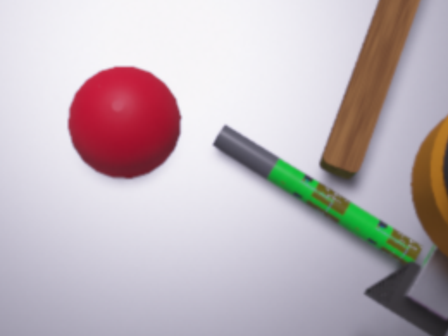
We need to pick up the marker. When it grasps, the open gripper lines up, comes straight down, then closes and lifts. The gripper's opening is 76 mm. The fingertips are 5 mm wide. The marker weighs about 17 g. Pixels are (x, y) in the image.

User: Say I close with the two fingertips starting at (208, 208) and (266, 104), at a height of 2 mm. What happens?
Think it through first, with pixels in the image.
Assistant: Way in: clear.
The fingers overlap it by 14 mm from their tips.
Width at the pads: 16 mm
Once gripped, the pads press on it head-on.
Weight: about 17 g
Center of mass: (315, 194), 53 mm horizontally from the middle of where it's gripped
The pads can hold that.
Answer: It's held firmly, and lifts cleanly.
